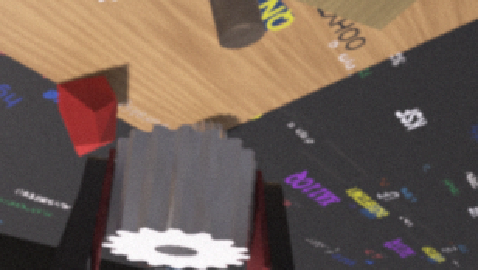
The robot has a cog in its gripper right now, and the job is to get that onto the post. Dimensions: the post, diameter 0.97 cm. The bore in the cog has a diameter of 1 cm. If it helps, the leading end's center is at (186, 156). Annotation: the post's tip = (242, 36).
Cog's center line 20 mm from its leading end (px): (177, 238)
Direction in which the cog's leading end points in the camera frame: [0.08, -0.94, 0.34]
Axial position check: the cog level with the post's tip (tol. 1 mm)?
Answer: No
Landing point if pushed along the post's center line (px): (173, 96)
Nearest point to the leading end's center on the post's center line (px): (259, 106)
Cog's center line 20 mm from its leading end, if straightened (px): (204, 239)
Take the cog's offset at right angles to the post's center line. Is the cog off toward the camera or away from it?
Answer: away
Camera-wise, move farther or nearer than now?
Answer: Nearer
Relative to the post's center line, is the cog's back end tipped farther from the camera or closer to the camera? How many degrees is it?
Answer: Closer, 9°
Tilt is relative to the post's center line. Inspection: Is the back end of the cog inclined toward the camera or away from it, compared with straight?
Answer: The back end is inclined 9° toward the camera.
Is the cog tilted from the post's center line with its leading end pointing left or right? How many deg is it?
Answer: Right, 16°
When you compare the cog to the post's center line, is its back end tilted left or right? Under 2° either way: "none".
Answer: Left
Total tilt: 18°
